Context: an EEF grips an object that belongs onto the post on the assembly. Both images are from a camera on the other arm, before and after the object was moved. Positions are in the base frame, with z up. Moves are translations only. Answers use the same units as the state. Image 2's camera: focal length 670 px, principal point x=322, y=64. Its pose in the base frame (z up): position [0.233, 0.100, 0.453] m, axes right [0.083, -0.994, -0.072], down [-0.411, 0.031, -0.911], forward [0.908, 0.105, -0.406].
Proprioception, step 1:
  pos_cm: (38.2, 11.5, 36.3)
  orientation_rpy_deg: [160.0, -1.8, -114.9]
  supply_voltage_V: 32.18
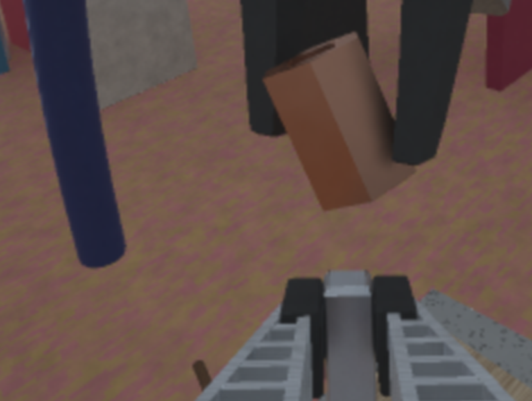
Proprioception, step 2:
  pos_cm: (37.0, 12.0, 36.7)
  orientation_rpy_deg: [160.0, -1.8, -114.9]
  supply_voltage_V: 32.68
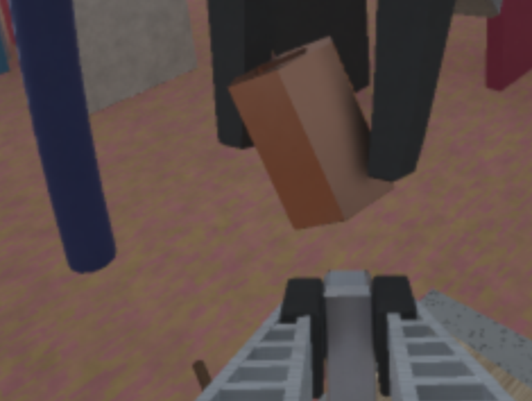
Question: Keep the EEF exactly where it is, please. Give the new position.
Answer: (37.0, 12.0, 36.7)
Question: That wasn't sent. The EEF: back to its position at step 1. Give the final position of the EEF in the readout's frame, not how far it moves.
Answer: (38.2, 11.5, 36.3)
